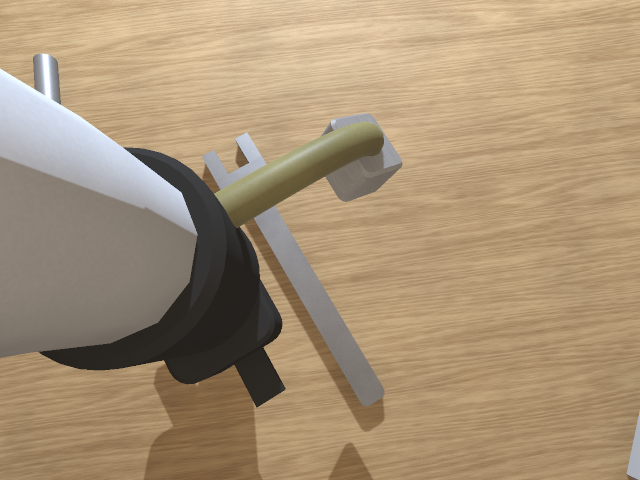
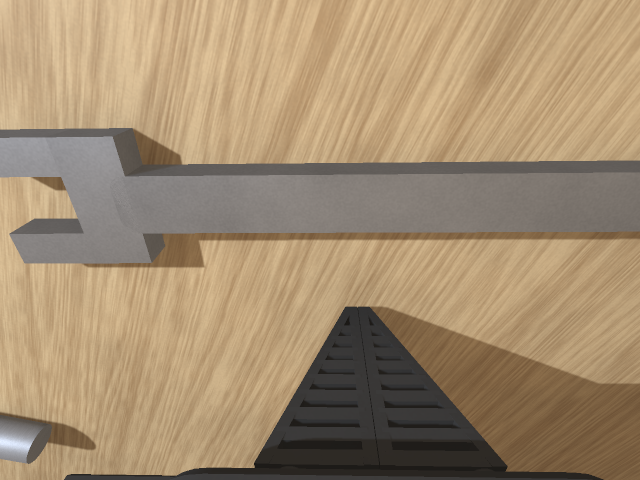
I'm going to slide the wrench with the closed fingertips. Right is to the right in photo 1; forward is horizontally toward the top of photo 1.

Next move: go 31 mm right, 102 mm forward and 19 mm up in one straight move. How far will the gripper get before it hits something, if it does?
All the way
